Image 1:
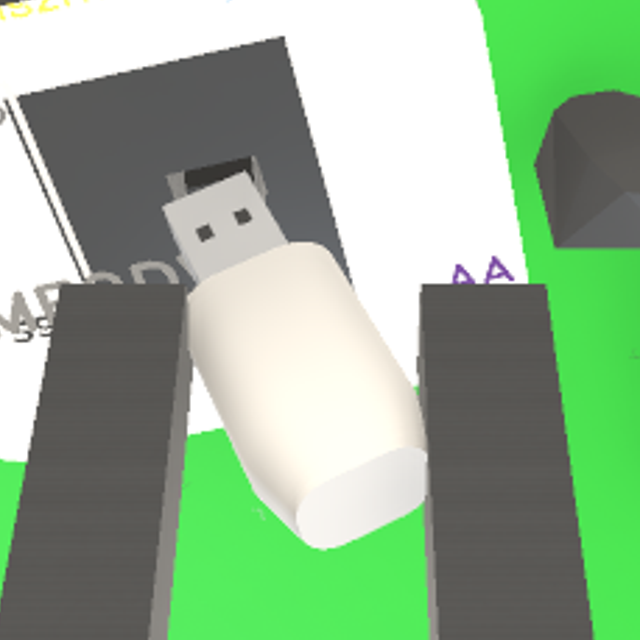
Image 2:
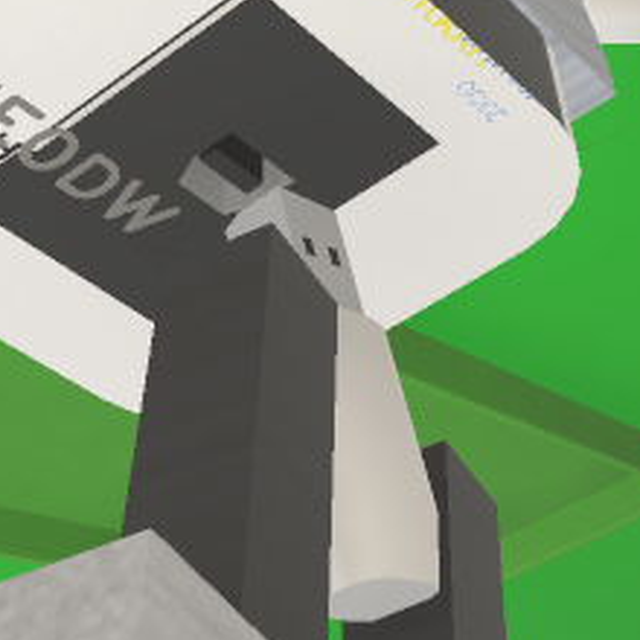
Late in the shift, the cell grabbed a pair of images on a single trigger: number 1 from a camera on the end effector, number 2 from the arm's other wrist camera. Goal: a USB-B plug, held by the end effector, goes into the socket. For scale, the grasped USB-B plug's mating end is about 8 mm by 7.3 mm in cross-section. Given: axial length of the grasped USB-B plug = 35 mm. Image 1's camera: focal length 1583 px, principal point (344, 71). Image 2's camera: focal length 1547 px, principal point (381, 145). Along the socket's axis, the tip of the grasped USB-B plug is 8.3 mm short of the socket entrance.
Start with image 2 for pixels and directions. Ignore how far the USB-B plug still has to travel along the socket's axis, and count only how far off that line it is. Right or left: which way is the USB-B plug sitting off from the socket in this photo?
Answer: right
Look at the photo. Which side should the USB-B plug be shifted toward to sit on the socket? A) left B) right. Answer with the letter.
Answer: A
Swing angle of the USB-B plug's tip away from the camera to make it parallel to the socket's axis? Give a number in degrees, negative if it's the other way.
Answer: +12
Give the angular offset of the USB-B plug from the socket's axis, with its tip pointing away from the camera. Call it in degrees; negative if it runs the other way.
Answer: -12
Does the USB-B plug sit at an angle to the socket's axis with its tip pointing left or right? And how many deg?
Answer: Left, 11 degrees
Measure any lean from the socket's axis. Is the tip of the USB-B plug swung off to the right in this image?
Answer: No.
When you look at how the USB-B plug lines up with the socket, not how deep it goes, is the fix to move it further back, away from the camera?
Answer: Yes
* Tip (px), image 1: (213, 215)
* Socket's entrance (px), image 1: (220, 195)
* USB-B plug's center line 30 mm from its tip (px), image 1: (339, 448)
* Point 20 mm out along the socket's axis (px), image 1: (232, 350)
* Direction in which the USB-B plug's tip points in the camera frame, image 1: [-0.38, -0.52, 0.76]
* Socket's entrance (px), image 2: (232, 178)
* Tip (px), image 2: (275, 216)
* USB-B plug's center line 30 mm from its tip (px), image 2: (358, 536)
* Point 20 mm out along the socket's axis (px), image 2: (233, 346)
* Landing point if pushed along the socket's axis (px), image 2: (273, 151)
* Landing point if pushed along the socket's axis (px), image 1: (209, 156)
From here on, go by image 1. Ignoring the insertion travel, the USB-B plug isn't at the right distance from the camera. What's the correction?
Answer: Move it farther from the camera.
